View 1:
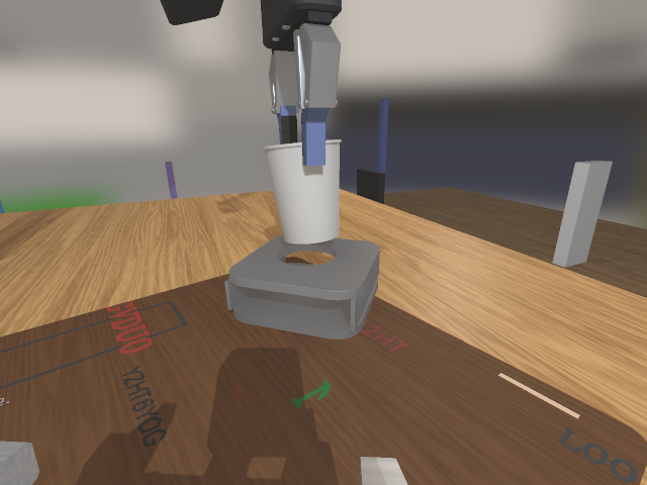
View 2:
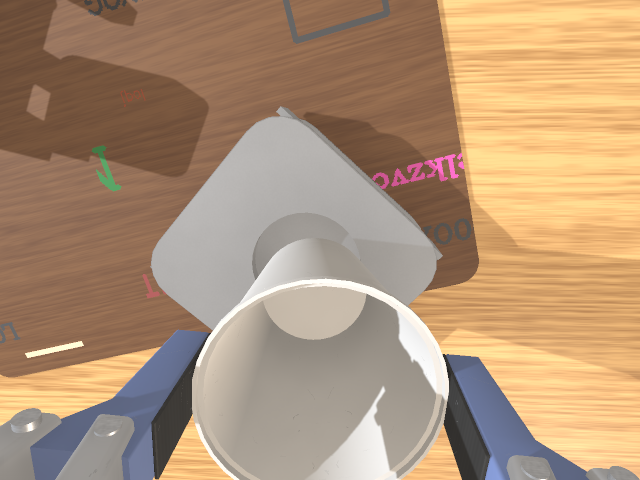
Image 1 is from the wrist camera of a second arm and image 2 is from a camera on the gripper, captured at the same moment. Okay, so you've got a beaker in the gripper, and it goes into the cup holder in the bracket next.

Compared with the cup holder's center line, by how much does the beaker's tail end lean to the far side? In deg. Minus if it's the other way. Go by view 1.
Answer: +4
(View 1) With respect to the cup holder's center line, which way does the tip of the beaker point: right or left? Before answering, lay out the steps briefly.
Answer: Tip at [311, 236]
50 mm back along its center line: [305, 177]
If it were straight, that would be at [310, 177]
The difference has a component of 4.9 px left
At about 1.23 px/mm, that's 4.9 / 1.23 = 4.0 mm
Its tail end leans asin(4.0 / 50) = 5° that way, so its tip points right
=> right
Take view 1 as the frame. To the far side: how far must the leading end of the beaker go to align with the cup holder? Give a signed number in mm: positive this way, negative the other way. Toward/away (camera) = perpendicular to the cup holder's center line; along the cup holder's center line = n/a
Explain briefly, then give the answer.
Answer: View 1: tip at [311, 236], cup holder at [307, 254]
View 2: tip at [314, 290], cup holder at [306, 266]
Let g be the gap along the axis, d the offset away from view 1's camera, and s the offset to the right in view 1
s ≈ 4.4 mm
In view 1 it looks 15.1 mm out along the axis: 0.93 g + 0.36 d = 15.1
In view 2 it looks 6.3 mm across the axis (right is positive): 0.99 d - 0.1 s = 6.3
Solving: g = 13.6 mm, d = 6.8 mm
=> -6.8
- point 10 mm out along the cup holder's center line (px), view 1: [306, 243]
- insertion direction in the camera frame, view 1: [0.01, 0.95, 0.33]
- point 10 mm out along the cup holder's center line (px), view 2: [303, 273]
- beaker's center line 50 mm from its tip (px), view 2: [318, 347]
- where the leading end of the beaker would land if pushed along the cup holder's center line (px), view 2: [316, 279]
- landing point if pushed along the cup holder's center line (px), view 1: [312, 251]
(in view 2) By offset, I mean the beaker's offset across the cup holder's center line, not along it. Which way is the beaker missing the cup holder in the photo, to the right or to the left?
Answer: It's missing it to the right.
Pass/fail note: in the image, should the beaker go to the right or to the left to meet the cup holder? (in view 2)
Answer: To the left
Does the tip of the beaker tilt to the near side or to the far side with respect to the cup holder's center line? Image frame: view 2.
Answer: far side
